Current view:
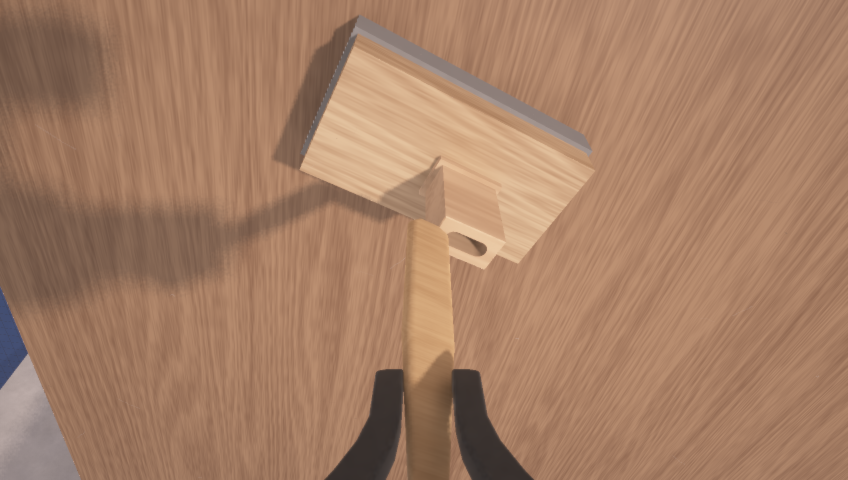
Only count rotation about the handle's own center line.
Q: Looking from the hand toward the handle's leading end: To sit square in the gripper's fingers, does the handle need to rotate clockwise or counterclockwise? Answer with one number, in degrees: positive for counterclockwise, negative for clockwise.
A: 28.2
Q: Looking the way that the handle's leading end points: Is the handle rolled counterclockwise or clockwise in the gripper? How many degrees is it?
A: Clockwise, 28.2 deg
